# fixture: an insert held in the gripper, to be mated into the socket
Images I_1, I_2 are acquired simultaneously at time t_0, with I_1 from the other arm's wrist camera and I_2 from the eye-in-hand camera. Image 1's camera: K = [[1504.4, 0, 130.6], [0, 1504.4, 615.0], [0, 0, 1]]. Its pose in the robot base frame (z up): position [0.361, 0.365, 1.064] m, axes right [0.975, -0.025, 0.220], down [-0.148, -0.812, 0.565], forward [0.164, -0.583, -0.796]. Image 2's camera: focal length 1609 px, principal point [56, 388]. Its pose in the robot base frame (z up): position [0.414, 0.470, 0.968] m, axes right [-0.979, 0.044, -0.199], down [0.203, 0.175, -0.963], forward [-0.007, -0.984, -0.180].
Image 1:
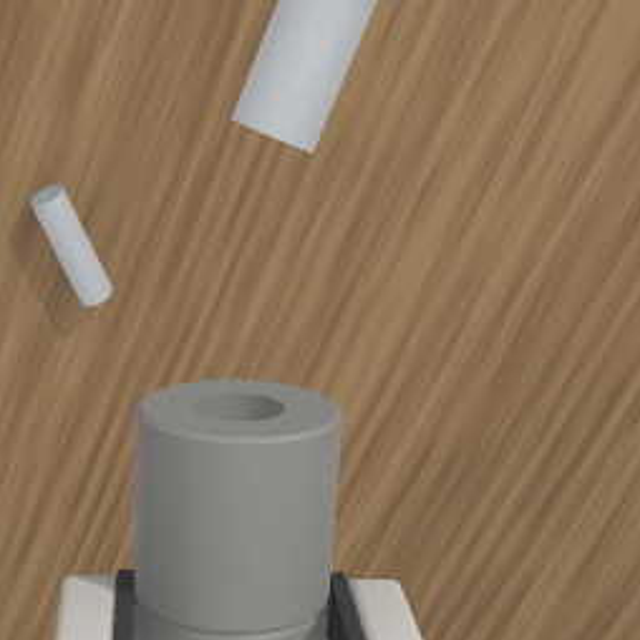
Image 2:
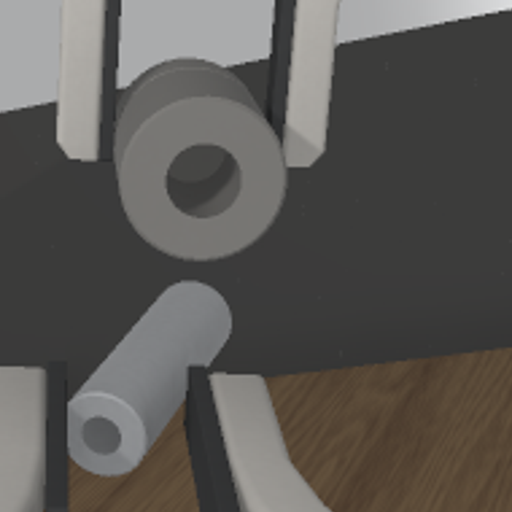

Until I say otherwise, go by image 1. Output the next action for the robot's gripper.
Tilt the insert's rear end 20° left and 7° closer to the camera, pivoting on its tip. Move the insert 1.7 mm left and 8.2 mm closer to the camera. Then push it straight in.
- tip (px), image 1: [271, 136]
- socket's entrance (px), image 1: [239, 406]
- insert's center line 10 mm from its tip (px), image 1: [320, 16]
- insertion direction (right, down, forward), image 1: [-0.01, 0.91, 0.42]
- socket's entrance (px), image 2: [203, 181]
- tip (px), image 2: [193, 318]
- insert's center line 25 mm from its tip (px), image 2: [102, 434]
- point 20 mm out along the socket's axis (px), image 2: [223, 233]
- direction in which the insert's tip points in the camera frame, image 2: [0.36, -0.40, 0.84]
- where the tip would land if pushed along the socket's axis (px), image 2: [176, 255]
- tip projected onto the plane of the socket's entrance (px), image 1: [260, 380]
